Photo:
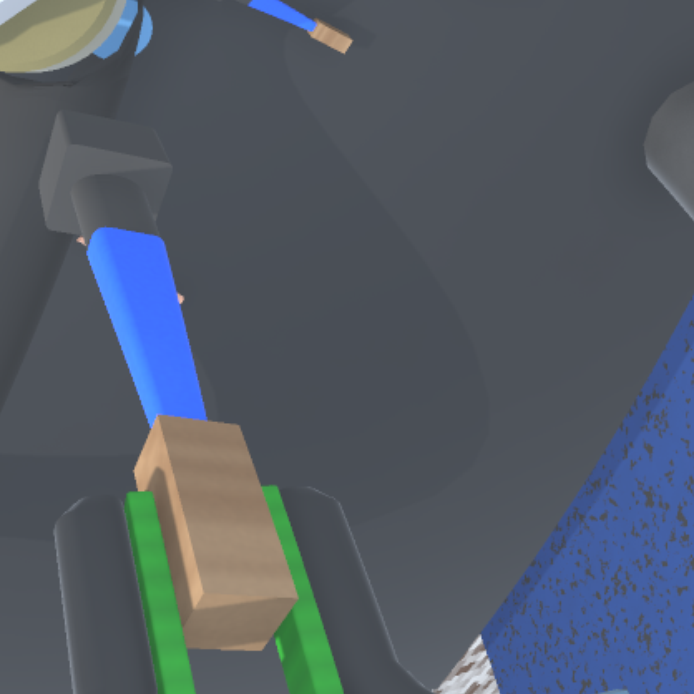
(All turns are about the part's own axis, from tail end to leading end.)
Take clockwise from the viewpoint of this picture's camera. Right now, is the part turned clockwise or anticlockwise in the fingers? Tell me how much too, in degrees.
11 degrees clockwise
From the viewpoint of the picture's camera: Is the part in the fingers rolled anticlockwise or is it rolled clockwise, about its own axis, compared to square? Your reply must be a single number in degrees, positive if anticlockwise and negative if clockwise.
-11
